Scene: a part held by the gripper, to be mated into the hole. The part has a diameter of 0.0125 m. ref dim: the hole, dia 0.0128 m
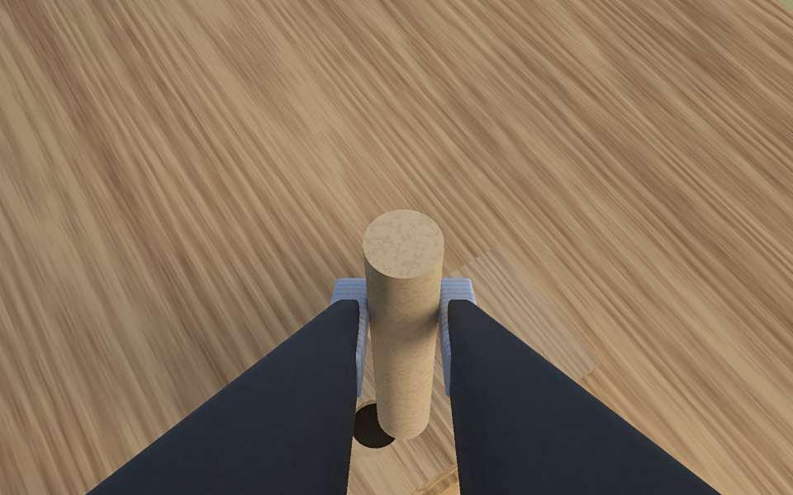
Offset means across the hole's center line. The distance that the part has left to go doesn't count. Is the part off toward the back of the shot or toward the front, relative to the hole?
Toward the front
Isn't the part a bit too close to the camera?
Yes
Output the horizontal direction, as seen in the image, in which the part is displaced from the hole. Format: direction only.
right
